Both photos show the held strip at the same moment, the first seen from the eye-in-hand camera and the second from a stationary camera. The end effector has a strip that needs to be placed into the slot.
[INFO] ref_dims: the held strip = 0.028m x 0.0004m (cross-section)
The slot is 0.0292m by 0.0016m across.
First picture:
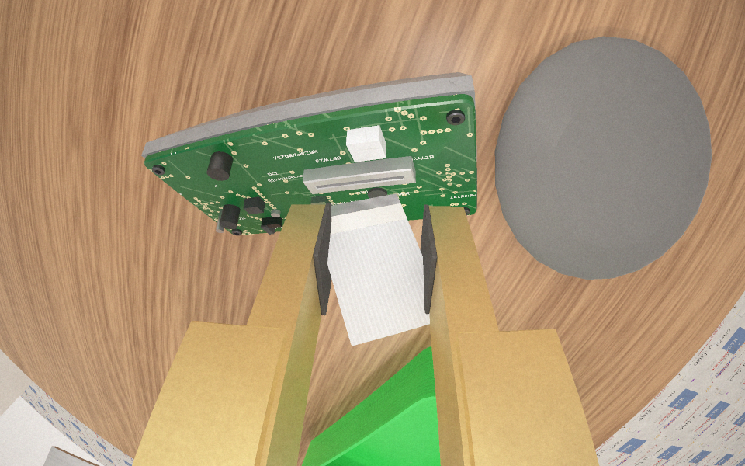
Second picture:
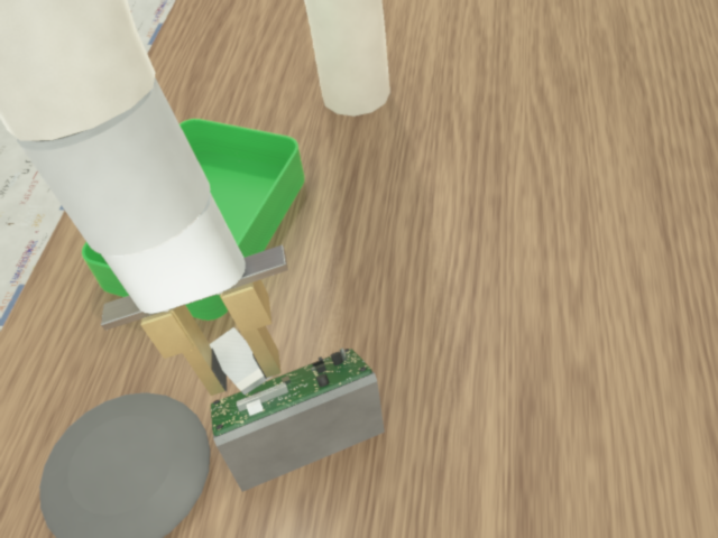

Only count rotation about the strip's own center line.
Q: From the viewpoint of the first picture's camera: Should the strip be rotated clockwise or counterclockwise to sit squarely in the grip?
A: Counterclockwise
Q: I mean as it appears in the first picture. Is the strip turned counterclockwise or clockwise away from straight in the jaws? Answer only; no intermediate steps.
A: Clockwise
